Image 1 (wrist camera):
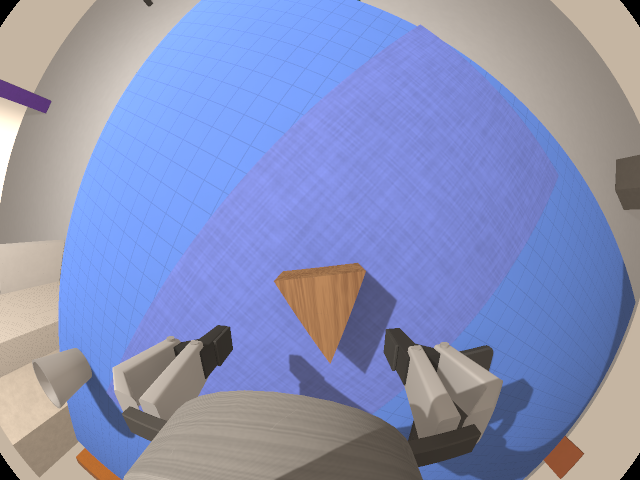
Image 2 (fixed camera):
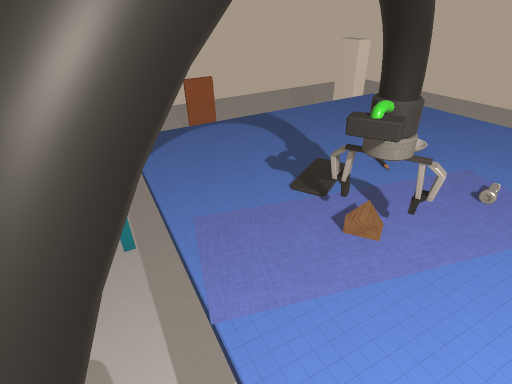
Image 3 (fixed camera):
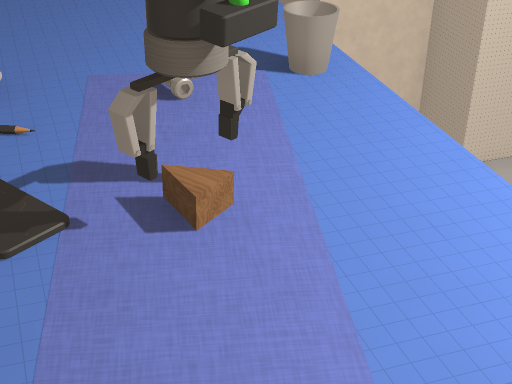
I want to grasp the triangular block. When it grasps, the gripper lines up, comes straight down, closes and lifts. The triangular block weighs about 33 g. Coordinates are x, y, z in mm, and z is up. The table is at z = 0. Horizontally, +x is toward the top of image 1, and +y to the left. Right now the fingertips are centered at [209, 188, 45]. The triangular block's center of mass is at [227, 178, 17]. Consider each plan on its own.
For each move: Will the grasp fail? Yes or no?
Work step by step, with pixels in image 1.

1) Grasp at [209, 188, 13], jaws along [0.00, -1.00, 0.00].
Open fingertips: [247, 319] and [373, 321]
Their height above the table: 13 mm
Way in: clear.
The fingers overlap it by 21 mm from their tips.
Width at the pads: 25 mm
Once gripped, the pads press on it about 25° from head-on.
Weight: about 33 g
Center of mass: [323, 300], 17 mm horizontally from the middle of where it's gripped
The pads can hold that.
Answer: No

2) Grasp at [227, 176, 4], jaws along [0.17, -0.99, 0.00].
Open fingertips: [264, 302] and [387, 282]
Their height above the table: 4 mm
Way in: clear.
The fingers overlap it by 29 mm from their tips.
Width at the pads: 43 mm
Once gripped, the pads press on it about 25° from head-on.
Weight: about 33 g
Center of mass: [323, 300], 1 mm horizontally from the middle of where it's gripped
The pads can hold that.
Answer: No

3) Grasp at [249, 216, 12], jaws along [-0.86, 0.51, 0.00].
Open fingertips: [240, 316] and [301, 206]
Their height above the table: 12 mm
Way in: clear.
Between the pads: nothing. They close 2 mm to the side of it.
Answer: Yes
